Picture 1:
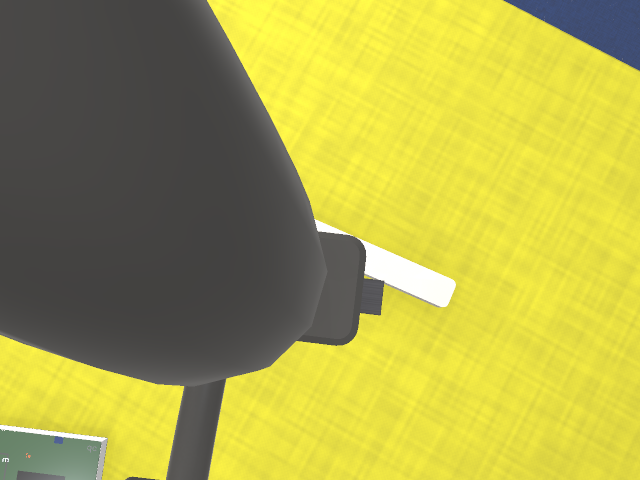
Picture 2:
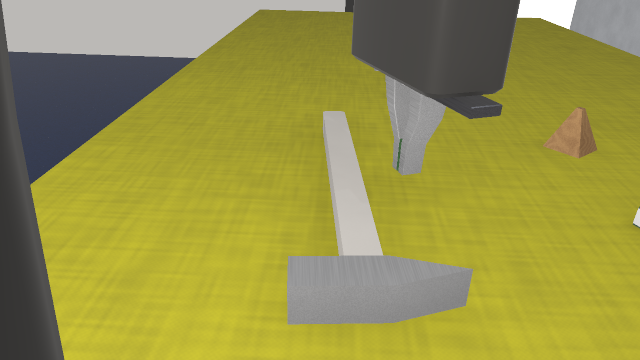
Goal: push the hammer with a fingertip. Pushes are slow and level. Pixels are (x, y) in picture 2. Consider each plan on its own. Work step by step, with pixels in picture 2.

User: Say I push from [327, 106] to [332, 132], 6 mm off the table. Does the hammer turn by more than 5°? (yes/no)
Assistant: Center of mass: [357, 264]
The line of the push goes through the center of mass.
That leaves almost no lever to turn it.
Answer: no

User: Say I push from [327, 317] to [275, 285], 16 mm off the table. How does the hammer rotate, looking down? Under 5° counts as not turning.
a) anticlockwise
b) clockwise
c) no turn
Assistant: Center of mass: [357, 264]
Looking along the push, its line passes 41 mm left of the center of mass.
Pushing on the left turns it clockwise.
Answer: b
